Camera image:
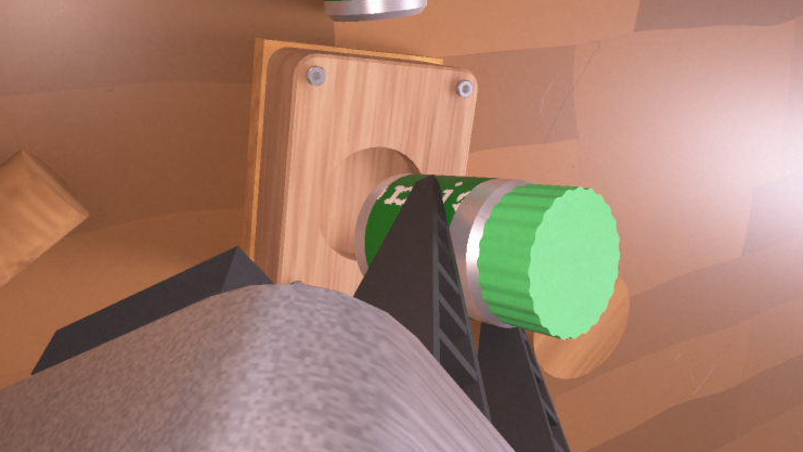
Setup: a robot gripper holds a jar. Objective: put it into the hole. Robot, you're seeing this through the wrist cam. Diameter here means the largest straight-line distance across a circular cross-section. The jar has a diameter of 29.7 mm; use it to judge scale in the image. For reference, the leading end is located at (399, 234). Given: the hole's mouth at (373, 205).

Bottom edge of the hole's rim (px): (374, 260)
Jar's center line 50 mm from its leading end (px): (573, 262)
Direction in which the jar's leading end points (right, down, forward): [-0.65, -0.07, 0.75]
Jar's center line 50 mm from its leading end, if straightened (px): (523, 320)
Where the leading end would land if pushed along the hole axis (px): (351, 202)
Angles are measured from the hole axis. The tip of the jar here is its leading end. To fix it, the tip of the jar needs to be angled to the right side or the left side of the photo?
It needs to be angled to the right side.
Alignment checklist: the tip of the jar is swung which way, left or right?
left
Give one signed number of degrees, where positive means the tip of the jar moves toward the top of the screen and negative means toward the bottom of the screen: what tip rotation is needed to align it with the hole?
9.2
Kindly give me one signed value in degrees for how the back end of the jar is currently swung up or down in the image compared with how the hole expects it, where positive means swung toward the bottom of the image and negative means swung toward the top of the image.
-9.2°
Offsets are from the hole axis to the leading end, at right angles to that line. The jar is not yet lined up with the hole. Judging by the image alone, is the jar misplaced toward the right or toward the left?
Toward the left
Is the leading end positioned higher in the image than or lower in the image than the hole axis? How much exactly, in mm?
Higher, 1.9 mm
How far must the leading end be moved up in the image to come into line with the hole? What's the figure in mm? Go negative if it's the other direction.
-1.9
